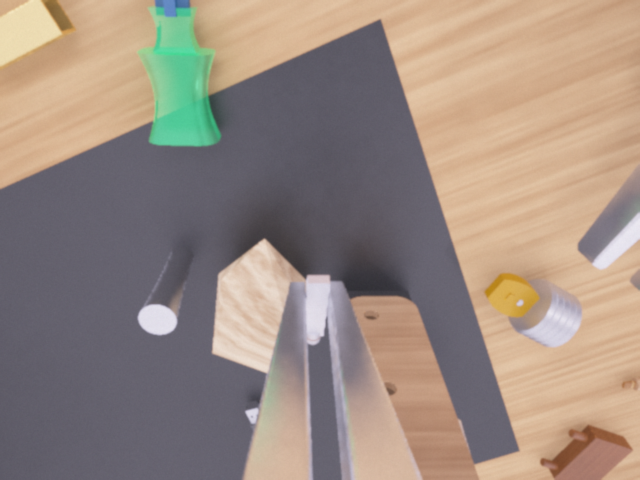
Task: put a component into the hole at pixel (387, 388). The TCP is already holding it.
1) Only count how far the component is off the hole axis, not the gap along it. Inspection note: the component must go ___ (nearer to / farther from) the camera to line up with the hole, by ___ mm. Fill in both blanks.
Nearer to, 24.6 mm

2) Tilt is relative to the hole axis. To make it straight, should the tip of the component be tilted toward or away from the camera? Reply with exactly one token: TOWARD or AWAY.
TOWARD

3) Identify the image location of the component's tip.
x=312, y=337

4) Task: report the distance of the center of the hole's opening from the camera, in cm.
21.4 cm

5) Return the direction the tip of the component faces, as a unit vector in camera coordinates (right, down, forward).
[-0.06, 0.63, 0.77]

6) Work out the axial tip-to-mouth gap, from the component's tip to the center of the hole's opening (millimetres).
2.6 mm

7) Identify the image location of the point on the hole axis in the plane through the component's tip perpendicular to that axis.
x=388, y=383

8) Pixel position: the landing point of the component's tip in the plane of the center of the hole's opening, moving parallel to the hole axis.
x=312, y=342

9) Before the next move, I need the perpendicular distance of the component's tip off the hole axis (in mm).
41.8 mm
